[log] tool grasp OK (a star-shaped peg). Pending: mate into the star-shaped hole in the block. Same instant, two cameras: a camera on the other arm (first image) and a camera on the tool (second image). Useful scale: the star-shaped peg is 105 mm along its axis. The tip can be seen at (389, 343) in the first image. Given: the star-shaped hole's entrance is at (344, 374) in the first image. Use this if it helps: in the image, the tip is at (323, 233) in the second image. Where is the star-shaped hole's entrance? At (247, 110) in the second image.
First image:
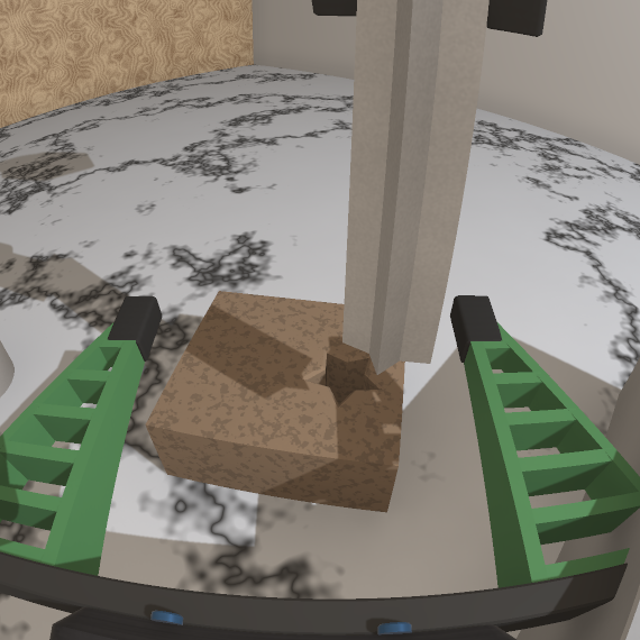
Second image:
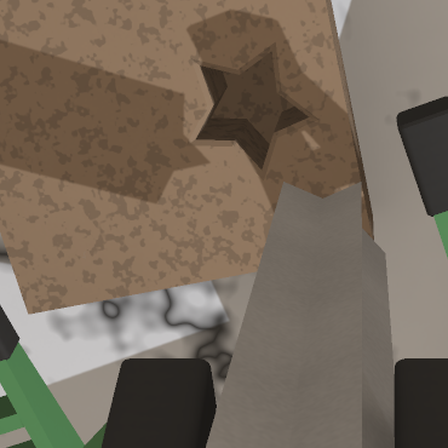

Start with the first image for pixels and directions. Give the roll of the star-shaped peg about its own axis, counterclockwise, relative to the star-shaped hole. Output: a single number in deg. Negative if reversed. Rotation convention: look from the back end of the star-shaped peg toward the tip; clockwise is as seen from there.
-11
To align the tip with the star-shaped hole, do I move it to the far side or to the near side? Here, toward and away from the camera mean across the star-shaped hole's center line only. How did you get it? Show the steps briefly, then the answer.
Tip at (389, 343), star-shaped hole at (344, 374)
Gap along the axis ≈ 31.1 mm
Pushed straight in, it lands at (377, 424)
Its miss has a component of 47.0 px to the near side
Scale that way ≈ 2.49 px/mm
Offset = 47.0 / 2.49 = 18.9 mm
Answer: far side
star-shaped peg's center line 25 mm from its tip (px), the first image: (400, 253)
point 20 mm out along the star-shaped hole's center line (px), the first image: (346, 325)
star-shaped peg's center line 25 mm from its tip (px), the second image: (318, 277)
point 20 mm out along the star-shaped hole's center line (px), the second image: (236, 129)
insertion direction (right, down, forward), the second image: [-0.01, -0.41, 0.91]
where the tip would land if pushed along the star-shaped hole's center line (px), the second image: (328, 191)
